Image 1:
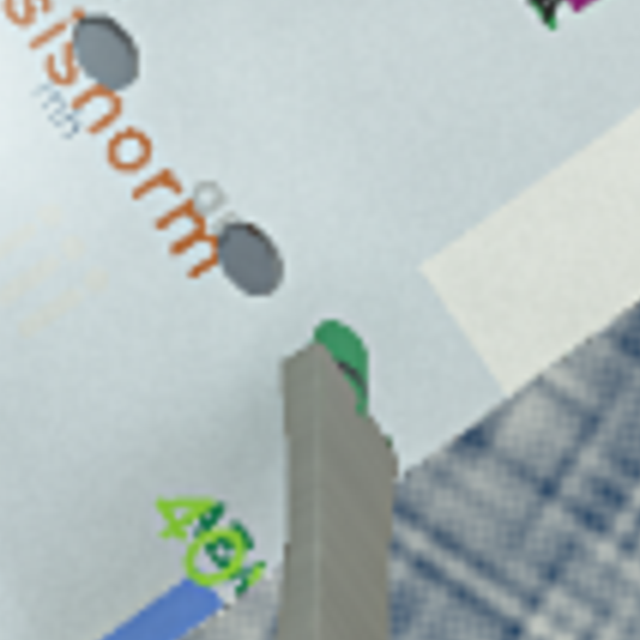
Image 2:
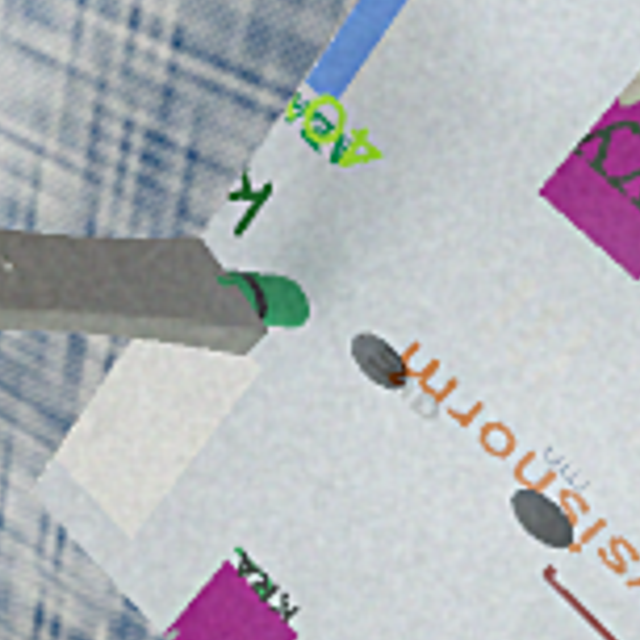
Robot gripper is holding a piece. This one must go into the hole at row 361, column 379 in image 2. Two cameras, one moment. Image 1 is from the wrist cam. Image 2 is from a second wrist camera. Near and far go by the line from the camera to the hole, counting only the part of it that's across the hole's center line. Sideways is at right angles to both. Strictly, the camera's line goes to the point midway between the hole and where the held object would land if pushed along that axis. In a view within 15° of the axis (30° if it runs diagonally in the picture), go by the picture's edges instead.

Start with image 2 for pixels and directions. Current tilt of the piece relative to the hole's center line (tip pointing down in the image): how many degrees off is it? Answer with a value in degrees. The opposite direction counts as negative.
17.1

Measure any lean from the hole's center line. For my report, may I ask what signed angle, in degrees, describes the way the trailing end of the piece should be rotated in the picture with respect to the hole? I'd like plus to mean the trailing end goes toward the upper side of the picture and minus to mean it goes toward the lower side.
-17.1°

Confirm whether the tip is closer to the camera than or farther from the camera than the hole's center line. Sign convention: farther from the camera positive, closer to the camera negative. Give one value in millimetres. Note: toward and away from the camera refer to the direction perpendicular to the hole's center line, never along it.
5

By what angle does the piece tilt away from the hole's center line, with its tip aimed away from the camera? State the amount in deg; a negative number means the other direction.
17.9

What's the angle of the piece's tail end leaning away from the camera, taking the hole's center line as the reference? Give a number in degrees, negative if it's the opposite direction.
-17.9

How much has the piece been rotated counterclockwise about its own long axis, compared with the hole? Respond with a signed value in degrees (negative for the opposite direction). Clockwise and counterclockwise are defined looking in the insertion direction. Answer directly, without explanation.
-2.0

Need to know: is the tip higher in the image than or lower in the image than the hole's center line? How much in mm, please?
Higher, 11 mm

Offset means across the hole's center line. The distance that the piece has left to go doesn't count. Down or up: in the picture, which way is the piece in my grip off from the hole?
up
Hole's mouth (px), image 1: (250, 259)
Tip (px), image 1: (340, 350)
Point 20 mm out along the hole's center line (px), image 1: (282, 250)
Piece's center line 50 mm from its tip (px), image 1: (337, 622)
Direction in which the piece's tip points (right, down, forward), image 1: [0.01, -0.31, 0.95]
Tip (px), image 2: (288, 301)
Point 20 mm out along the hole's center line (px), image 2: (271, 437)
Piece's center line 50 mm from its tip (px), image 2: (5, 278)
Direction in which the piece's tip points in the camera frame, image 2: [0.67, 0.05, 0.74]
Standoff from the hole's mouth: 1 mm
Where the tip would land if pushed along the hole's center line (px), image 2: (294, 297)
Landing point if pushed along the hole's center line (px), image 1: (338, 350)

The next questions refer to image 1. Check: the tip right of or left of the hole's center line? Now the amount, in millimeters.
Right, 8 mm
